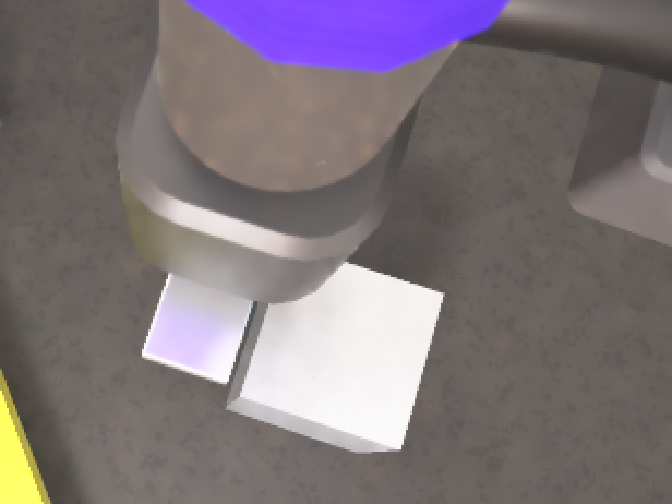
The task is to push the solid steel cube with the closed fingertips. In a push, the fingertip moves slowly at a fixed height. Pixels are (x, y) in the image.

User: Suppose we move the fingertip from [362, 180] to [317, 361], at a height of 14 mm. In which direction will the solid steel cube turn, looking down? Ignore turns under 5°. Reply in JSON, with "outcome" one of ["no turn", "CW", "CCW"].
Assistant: {"outcome": "no turn"}
